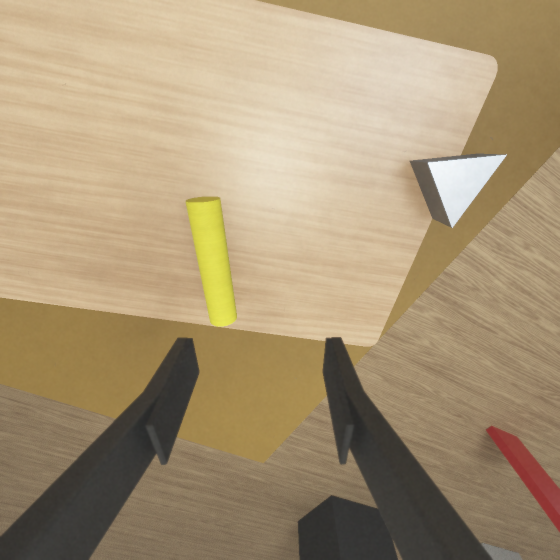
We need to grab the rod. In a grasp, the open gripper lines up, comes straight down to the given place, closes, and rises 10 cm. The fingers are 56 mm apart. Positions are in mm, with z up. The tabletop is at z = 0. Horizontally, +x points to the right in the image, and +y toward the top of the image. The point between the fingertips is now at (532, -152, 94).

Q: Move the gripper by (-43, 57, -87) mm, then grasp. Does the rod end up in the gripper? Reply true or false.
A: true

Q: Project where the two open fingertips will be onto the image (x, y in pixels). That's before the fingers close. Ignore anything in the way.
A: (156, 189) and (243, 189)

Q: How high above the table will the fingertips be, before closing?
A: 7 mm

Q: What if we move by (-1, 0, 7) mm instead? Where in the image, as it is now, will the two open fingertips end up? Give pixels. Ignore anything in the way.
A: (190, 367) and (324, 366)

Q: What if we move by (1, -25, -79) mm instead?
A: (233, 304) and (307, 304)

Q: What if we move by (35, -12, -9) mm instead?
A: (277, 359) and (390, 358)

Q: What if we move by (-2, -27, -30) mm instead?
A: (215, 352) and (309, 352)
